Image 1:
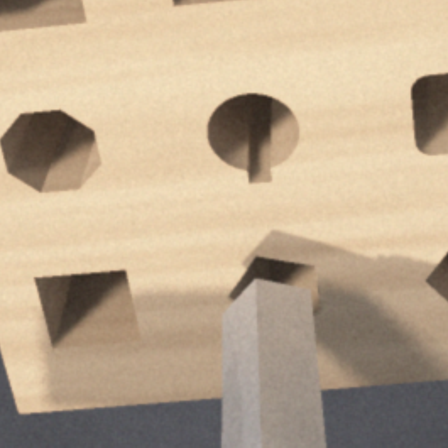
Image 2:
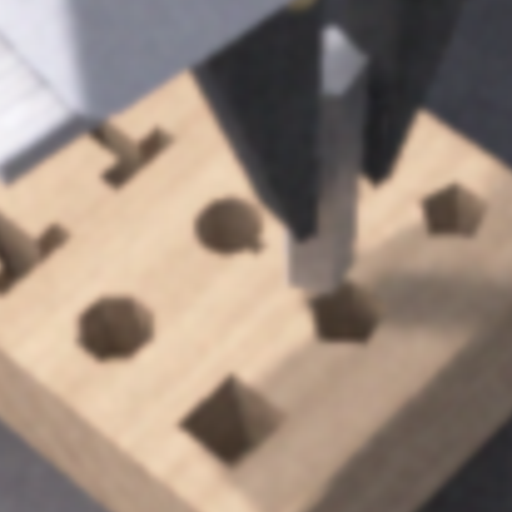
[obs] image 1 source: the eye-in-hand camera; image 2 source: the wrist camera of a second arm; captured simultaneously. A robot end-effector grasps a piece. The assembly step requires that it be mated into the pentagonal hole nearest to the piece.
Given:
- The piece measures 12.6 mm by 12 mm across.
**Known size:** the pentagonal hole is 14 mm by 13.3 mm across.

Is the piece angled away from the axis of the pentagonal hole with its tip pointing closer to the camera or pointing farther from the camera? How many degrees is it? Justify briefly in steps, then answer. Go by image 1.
If it were straight, the piece would be seen about 47° from end-on
It's seen about 50° from end-on
Its rear end leans 50 - 47 = 3° farther from the camera, so its tip points closer to the camera
Answer: closer, 3°

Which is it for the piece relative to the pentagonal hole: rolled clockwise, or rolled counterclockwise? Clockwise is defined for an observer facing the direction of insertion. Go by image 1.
clockwise

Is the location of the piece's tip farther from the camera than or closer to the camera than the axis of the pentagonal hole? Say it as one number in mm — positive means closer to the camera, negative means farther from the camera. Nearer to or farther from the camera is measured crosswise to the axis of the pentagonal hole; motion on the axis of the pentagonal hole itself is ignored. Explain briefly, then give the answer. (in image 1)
Image 1: tip at (271, 311), pentagonal hole at (277, 293)
Image 2: tip at (316, 265), pentagonal hole at (346, 313)
Let g be the gap along the axis, d the offset away from image 1's camera, and s the offset to the right in image 1
s ≈ -0.9 mm
In image 1 it looks 2.2 mm out along the axis: 0.72 g + 0.7 d = 2.2
In image 2 it looks 8.6 mm out along the axis: 0.54 g - 0.68 d + 0.49 s = 8.6
Solving: g = 9.0 mm, d = -6.1 mm
Answer: 6.1

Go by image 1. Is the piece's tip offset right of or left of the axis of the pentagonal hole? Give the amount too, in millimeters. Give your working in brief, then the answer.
Tip at (271, 311), pentagonal hole at (277, 293)
Gap along the axis ≈ 9.1 mm
Pushed straight in, it lands at (271, 261)
Its miss has a component of 6.3 px left
Scale that way ≈ 6.78 px/mm
Offset = 6.3 / 6.78 = 0.9 mm
Answer: left, 0.9 mm
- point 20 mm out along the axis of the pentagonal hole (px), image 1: (277, 419)
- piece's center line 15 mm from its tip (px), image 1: (276, 418)
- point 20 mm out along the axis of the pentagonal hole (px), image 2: (340, 247)
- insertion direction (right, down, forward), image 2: [0.03, 0.49, 0.87]
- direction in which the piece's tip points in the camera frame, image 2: [-0.05, 0.48, 0.88]
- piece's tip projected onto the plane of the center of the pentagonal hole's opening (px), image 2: (319, 294)
